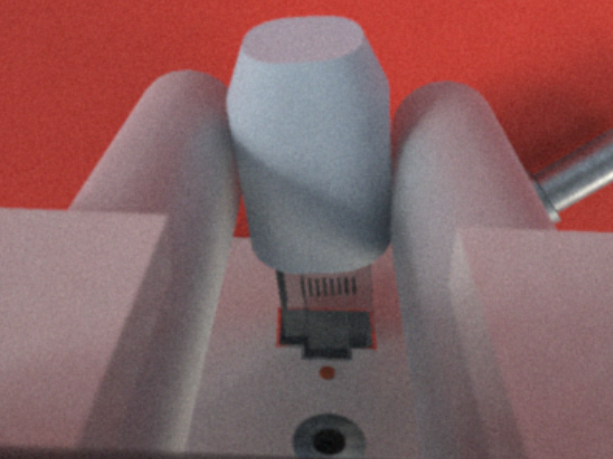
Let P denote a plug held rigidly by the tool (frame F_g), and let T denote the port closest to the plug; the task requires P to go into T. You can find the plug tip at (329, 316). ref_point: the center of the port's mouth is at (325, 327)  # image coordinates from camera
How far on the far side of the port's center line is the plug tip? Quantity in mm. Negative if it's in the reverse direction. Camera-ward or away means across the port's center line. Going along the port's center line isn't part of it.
0.8

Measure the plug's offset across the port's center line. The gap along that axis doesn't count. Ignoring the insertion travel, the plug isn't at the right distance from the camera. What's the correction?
Bring it closer to the camera.

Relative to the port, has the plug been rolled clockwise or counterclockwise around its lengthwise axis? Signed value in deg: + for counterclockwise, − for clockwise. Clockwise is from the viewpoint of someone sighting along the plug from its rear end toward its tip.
-1

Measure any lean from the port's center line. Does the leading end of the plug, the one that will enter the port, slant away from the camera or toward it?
away

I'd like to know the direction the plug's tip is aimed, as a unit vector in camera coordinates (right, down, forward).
[0.07, 0.81, 0.58]

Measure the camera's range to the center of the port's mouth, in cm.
9.7 cm

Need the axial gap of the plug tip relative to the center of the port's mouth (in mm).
1.3 mm

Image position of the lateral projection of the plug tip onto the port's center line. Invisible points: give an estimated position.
(326, 320)

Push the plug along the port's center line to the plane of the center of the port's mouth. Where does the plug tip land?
(329, 324)

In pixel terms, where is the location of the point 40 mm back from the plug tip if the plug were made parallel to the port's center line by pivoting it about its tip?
(346, 27)
